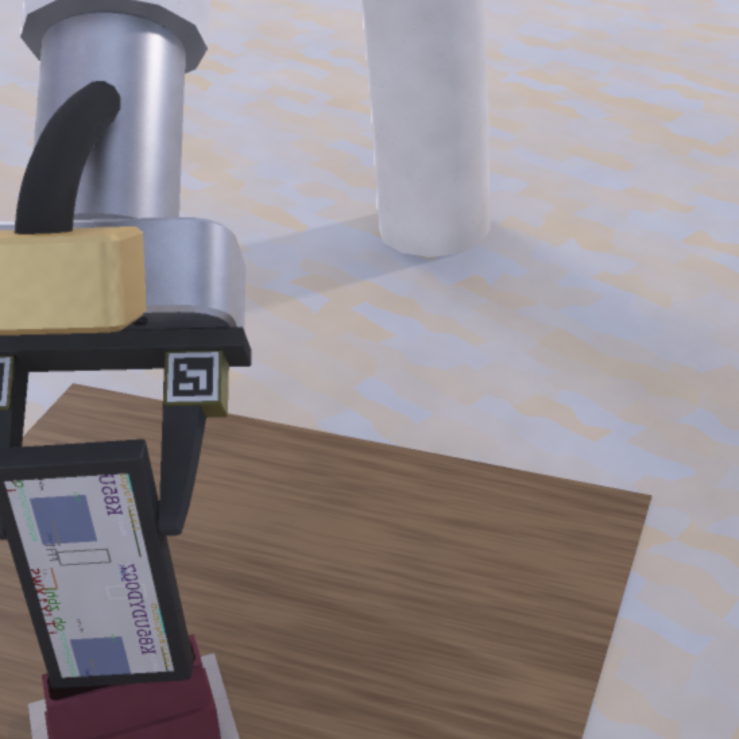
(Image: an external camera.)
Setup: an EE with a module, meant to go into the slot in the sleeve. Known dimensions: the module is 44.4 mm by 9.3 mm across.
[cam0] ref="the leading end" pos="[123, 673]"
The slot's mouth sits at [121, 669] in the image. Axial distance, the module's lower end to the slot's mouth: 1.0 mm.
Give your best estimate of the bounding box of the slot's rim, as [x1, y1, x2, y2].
[46, 637, 197, 702]
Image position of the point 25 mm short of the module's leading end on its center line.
[108, 617]
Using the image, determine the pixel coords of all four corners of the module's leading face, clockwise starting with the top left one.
[57, 667], [193, 659], [189, 680], [52, 688]
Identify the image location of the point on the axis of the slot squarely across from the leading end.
[121, 666]
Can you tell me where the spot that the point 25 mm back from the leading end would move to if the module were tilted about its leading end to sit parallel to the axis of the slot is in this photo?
[111, 616]
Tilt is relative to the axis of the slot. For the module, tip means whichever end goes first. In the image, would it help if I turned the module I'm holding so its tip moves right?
No
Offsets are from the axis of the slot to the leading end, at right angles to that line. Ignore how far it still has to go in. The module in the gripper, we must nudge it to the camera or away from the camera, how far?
Away from the camera, 3.0 mm.
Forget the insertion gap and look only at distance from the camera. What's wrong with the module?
Too close to the camera.
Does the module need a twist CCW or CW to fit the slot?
It needs an 18° twist CCW.
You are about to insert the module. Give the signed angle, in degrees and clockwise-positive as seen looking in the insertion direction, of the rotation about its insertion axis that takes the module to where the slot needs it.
-18°
